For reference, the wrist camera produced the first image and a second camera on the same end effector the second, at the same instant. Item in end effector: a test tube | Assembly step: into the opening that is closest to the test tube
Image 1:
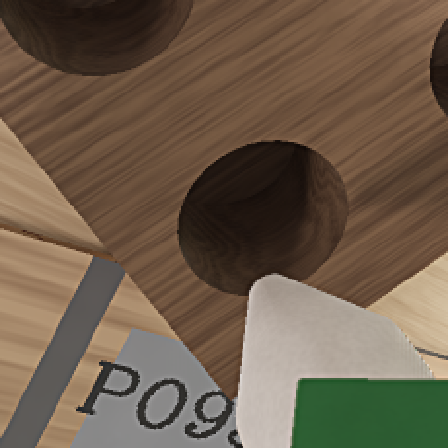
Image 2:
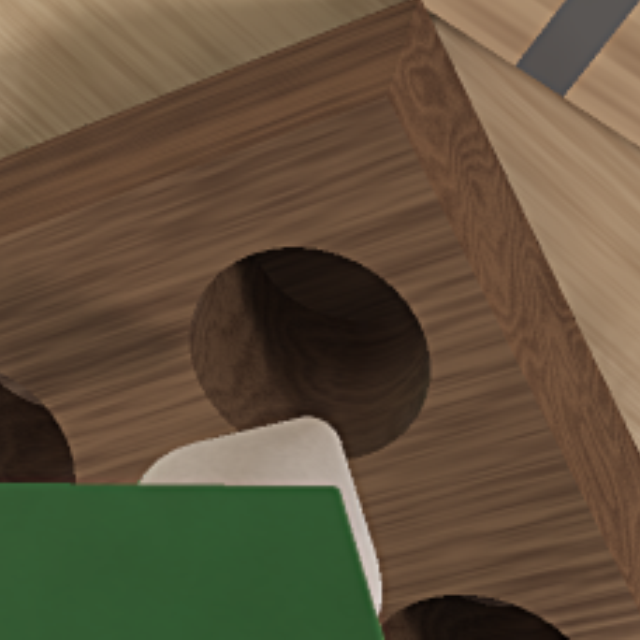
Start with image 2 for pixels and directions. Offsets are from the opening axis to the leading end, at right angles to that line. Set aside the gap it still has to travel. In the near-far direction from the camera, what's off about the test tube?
It's too near the camera.
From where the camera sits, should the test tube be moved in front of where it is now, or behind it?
behind
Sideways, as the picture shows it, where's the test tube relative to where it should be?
Too far right
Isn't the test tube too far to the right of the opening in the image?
Yes
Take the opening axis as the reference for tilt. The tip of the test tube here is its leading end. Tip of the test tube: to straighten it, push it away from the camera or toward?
Toward
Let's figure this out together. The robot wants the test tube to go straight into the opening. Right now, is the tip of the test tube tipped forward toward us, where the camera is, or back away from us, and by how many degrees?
Back away from us, 3 degrees.
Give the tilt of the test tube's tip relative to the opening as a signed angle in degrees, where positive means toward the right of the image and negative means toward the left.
+7°
